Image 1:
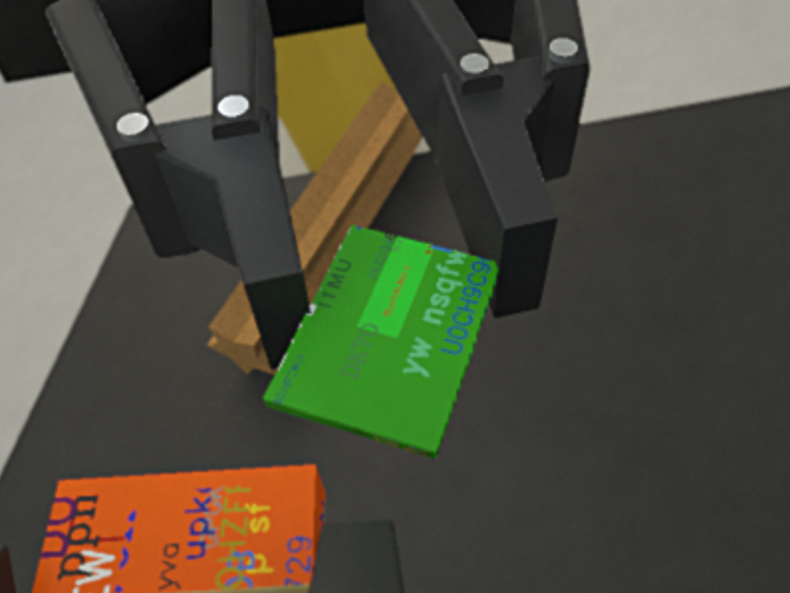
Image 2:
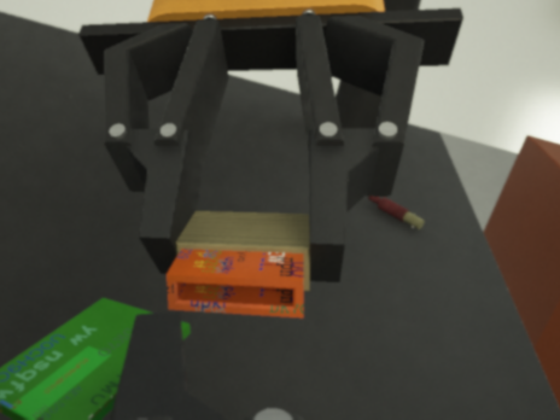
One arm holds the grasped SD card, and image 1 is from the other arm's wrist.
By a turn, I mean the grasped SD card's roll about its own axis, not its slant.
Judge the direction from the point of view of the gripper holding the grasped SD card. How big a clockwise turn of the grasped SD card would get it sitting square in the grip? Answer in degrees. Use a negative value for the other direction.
0
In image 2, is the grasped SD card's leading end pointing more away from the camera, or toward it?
away
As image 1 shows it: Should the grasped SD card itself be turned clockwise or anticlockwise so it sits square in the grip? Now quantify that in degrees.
0°
